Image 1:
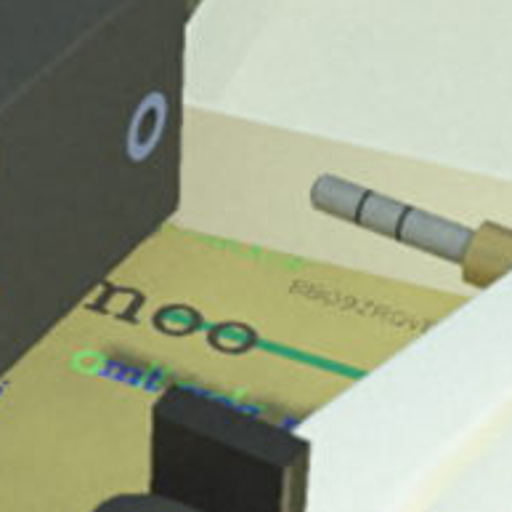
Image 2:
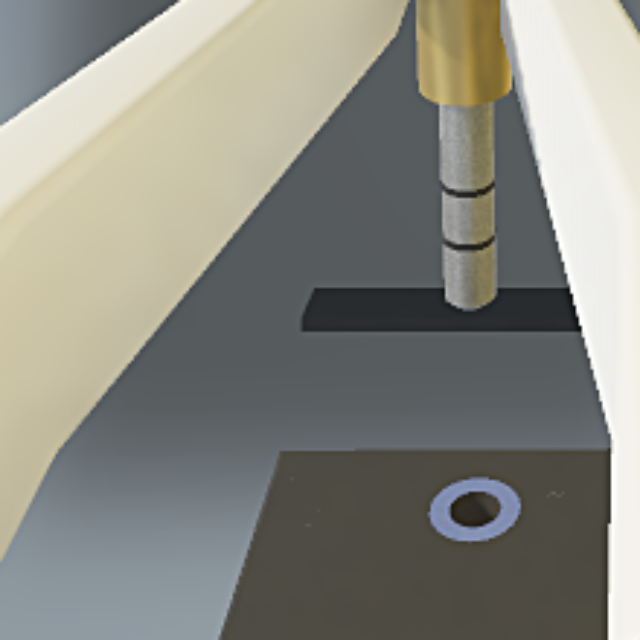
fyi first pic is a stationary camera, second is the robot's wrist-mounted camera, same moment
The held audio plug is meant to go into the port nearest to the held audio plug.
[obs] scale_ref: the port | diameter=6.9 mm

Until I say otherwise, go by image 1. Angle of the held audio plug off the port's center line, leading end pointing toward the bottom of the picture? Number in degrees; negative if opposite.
0
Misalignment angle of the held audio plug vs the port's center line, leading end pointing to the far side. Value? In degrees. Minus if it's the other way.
0
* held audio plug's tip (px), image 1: (316, 189)
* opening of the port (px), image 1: (146, 126)
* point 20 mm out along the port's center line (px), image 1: (248, 165)
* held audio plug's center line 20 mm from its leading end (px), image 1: (422, 230)
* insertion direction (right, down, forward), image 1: [-0.87, -0.36, 0.32]
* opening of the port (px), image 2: (475, 509)
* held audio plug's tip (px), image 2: (470, 299)
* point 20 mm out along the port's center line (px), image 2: (472, 385)
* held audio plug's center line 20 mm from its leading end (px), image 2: (467, 159)
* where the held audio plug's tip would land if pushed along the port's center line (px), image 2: (475, 505)
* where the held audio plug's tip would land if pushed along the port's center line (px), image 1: (148, 124)
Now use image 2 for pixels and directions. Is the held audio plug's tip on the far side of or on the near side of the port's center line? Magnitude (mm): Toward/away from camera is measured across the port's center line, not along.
0.7 mm to the far side
